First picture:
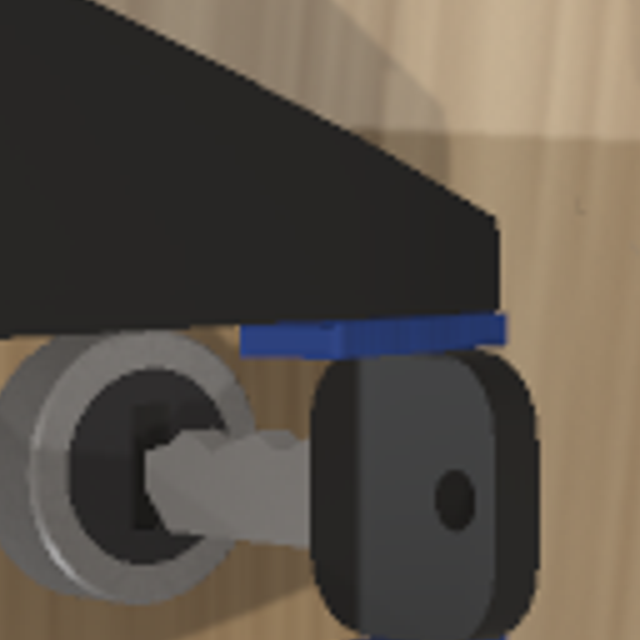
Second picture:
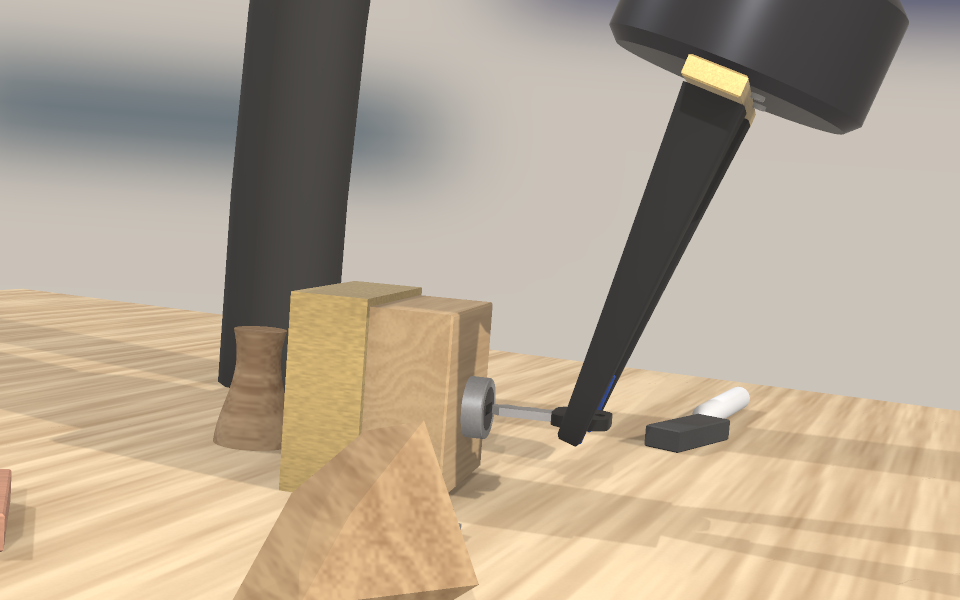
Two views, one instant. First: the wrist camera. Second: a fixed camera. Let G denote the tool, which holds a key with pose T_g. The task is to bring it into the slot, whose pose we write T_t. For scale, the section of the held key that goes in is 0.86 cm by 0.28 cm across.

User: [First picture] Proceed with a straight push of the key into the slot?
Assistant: Yes. It's lined up and straight, so push it straight in.
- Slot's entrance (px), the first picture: (151, 466)
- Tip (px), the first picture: (160, 468)
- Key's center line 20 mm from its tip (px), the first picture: (328, 484)
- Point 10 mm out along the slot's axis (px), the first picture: (231, 474)
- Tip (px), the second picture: (493, 408)
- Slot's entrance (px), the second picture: (488, 408)
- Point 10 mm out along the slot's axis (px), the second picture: (518, 412)
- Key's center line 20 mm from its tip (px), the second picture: (552, 415)
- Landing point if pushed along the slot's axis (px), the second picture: (488, 408)
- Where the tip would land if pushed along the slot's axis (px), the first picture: (148, 467)
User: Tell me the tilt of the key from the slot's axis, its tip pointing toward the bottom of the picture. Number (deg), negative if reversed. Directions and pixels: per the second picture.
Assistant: 0.2
